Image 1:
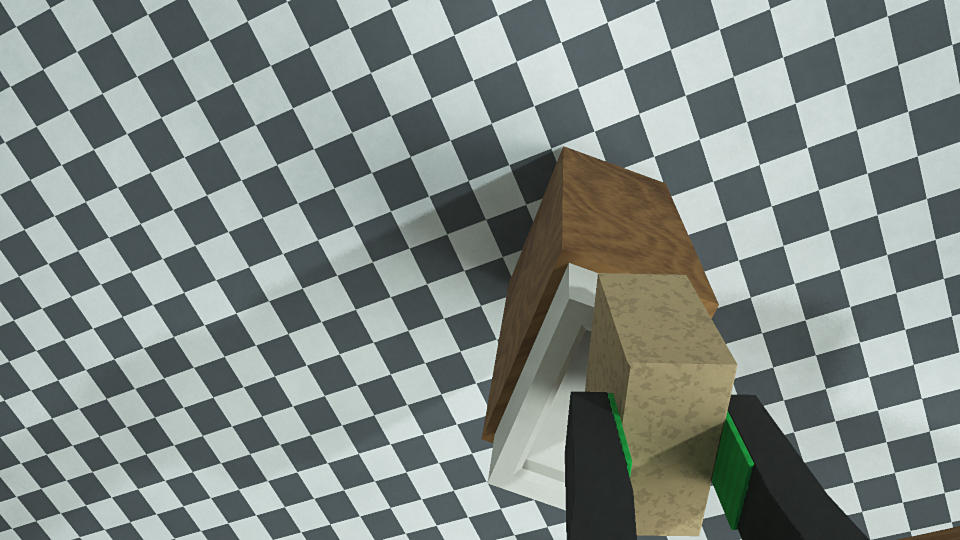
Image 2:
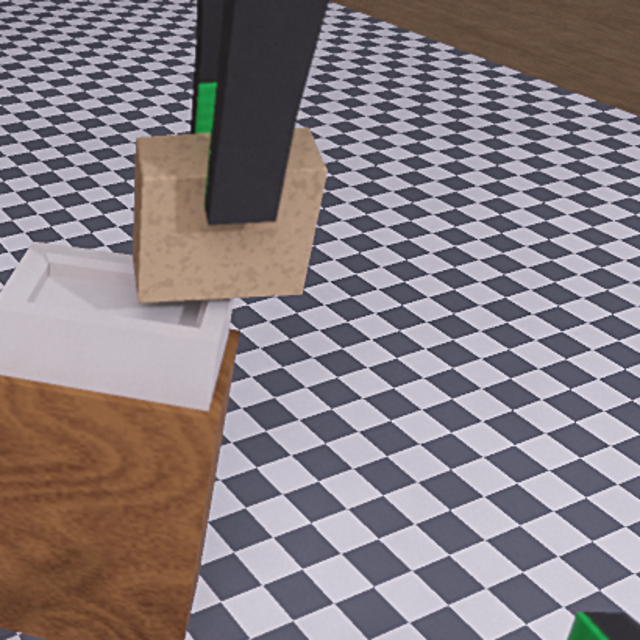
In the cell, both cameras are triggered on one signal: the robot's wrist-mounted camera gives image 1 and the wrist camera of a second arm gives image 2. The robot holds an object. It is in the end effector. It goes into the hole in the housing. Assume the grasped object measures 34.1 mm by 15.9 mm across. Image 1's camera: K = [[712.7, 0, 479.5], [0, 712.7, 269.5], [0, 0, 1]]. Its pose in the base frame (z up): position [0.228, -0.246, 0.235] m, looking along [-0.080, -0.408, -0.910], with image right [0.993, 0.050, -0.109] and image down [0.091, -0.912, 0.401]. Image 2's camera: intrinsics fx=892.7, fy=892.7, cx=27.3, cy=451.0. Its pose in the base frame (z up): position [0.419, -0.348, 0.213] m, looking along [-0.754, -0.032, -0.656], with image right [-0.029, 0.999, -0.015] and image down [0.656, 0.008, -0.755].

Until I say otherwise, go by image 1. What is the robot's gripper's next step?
Tilt the object's back end 5.8 deg left and 3.8 deg to the near side, pivoting on its leading end. Roll it 17.1 deg clockwise, as seen from its back end. Shift the object 8.3 mm left and 19.0 mm to the far side. Then push it straight in.
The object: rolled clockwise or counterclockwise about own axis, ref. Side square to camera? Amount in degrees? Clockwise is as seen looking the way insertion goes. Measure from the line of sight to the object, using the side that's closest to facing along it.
Clockwise, 22.5 deg
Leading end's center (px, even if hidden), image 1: (630, 352)
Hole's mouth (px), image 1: (595, 421)
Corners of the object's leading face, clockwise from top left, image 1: (599, 274), (683, 275), (657, 422), (583, 421)
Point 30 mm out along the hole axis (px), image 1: (602, 525)
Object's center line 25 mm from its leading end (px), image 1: (660, 438)
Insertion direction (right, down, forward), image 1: [0.11, -0.40, 0.91]
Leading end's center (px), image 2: (214, 276)
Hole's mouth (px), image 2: (117, 288)
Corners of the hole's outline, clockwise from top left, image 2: (49, 256), (208, 278), (194, 323), (24, 297)
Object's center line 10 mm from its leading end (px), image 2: (218, 237)
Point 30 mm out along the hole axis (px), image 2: (125, 158)
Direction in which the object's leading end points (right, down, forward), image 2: [0.06, 0.68, 0.74]
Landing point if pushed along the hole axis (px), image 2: (211, 297)
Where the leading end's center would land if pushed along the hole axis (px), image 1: (628, 339)
